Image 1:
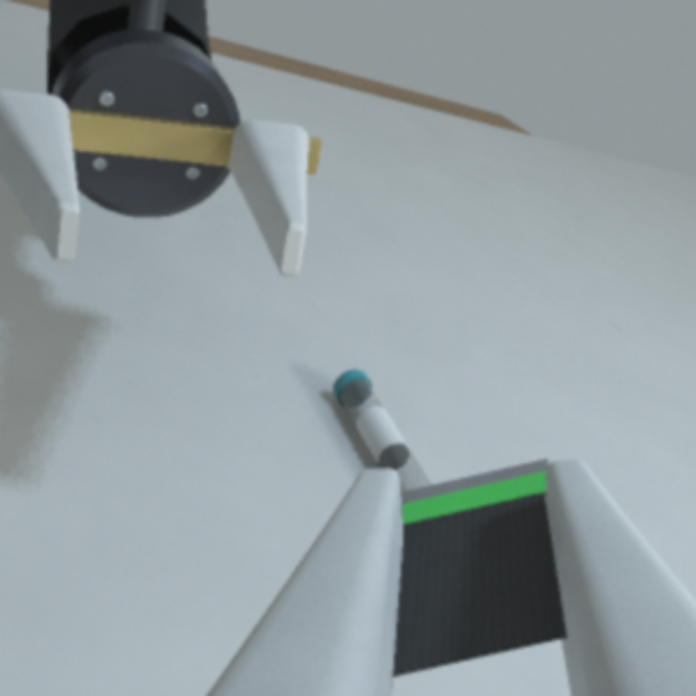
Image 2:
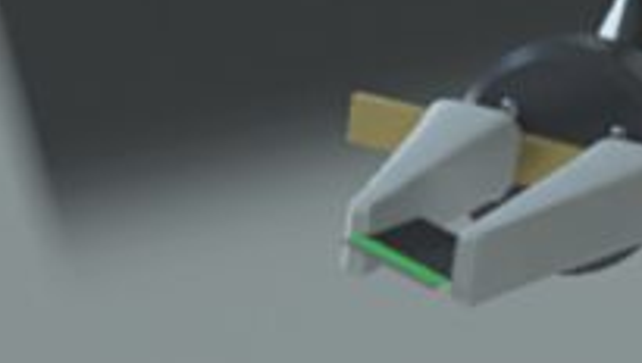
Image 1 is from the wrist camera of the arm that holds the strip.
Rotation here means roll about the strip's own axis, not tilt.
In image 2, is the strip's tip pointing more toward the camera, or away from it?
Toward
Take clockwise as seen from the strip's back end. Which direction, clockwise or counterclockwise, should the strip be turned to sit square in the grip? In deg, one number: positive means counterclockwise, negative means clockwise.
-12
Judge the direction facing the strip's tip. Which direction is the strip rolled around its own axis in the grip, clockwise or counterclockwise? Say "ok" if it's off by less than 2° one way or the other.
Clockwise
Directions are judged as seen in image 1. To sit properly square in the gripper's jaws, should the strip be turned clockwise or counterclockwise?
Clockwise
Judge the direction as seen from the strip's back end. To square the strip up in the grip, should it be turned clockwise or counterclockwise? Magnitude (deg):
Clockwise, 12°
